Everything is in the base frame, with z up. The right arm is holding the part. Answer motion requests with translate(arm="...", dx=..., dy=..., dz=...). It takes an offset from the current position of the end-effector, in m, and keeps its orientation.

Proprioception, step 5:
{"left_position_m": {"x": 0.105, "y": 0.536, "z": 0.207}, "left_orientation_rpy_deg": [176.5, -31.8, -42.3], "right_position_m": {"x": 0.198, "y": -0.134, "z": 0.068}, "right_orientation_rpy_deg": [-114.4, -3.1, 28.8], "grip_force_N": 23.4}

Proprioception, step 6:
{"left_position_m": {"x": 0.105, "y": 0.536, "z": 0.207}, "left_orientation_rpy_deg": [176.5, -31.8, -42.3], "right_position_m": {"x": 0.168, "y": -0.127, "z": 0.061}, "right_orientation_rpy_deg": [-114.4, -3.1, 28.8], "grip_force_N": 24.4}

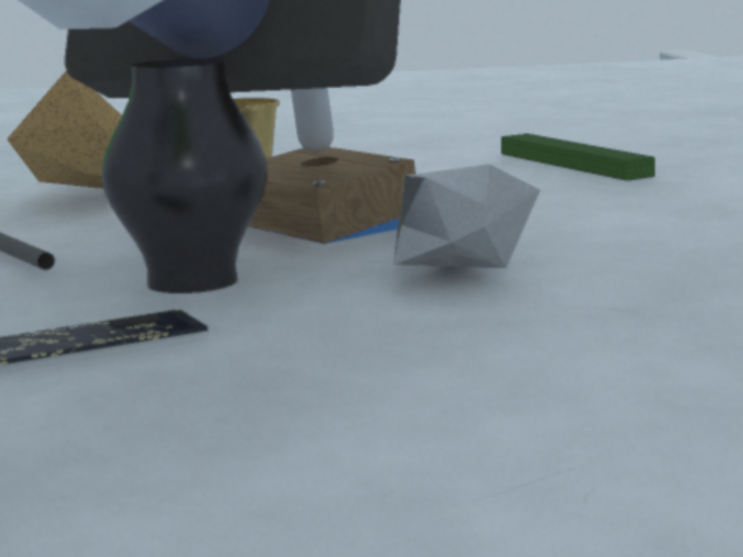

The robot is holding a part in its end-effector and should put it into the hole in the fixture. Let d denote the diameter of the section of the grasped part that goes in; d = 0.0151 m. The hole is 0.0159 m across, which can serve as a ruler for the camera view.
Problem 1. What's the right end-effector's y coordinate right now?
-0.127
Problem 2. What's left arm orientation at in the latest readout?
[176.5, -31.8, -42.3]
